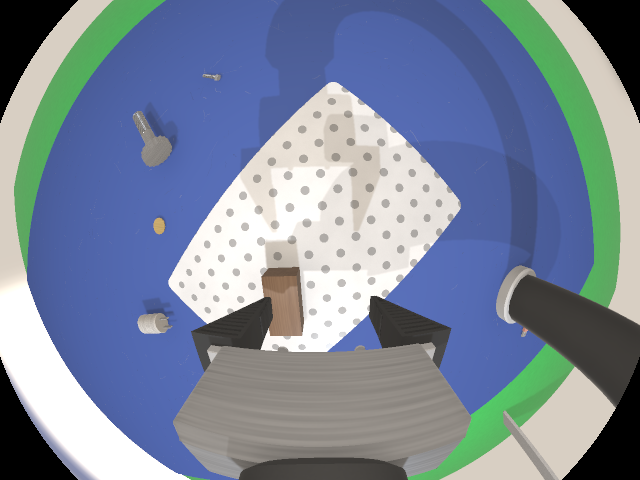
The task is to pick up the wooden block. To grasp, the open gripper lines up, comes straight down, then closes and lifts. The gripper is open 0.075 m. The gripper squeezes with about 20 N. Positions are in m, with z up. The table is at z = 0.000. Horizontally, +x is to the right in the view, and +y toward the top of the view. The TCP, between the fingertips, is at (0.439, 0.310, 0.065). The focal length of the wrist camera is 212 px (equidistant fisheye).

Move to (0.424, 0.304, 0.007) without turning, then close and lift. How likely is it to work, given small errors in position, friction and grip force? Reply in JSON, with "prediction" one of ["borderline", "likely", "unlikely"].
{"prediction": "borderline"}

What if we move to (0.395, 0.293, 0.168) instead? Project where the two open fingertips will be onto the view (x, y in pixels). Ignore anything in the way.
(153, 412) and (305, 448)

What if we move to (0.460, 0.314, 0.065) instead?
(299, 304) and (395, 300)

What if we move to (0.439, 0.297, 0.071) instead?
(272, 325) and (369, 324)

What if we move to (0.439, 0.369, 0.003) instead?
(282, 224) and (358, 223)

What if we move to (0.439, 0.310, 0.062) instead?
(273, 306) and (368, 304)

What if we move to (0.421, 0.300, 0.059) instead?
(253, 313) and (345, 314)

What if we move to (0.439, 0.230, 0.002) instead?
(288, 343) and (352, 342)

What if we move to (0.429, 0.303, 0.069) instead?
(259, 317) and (356, 317)
